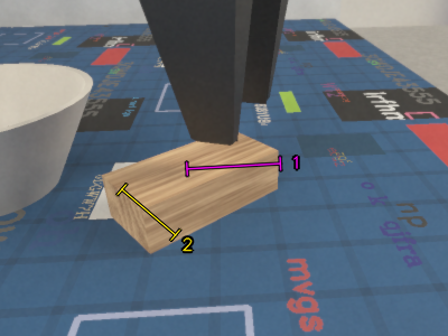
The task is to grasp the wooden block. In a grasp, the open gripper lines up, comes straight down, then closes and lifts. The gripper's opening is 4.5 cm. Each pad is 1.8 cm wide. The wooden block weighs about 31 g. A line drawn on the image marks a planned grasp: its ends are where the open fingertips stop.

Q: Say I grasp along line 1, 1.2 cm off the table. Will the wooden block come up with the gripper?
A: No
